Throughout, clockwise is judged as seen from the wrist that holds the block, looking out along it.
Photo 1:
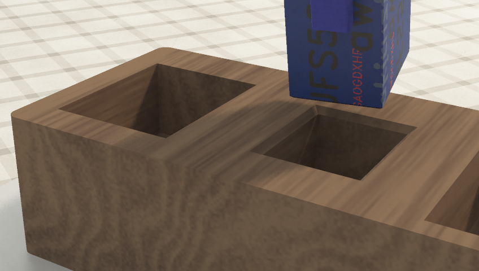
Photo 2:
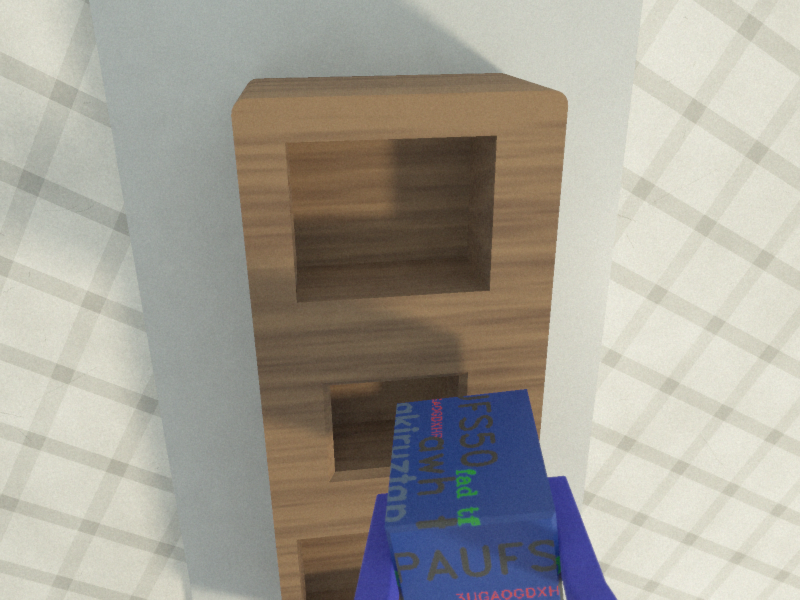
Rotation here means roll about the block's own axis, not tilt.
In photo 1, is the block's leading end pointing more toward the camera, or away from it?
away
